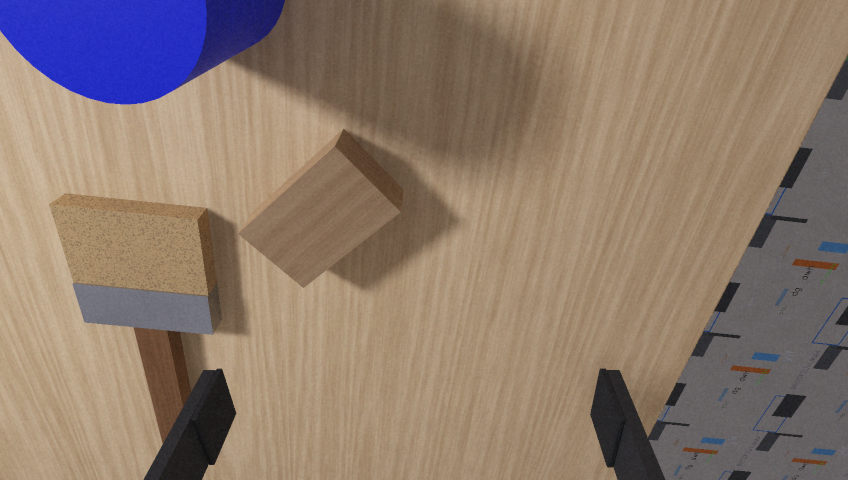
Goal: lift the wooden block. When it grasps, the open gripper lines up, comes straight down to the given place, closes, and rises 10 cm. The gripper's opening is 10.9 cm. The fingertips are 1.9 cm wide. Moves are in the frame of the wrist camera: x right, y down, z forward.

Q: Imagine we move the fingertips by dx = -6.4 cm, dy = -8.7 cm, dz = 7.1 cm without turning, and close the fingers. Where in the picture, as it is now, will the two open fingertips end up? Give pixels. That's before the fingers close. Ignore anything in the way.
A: [147, 145] and [393, 141]

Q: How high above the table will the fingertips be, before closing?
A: 0.8 cm

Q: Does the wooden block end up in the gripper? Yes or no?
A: No
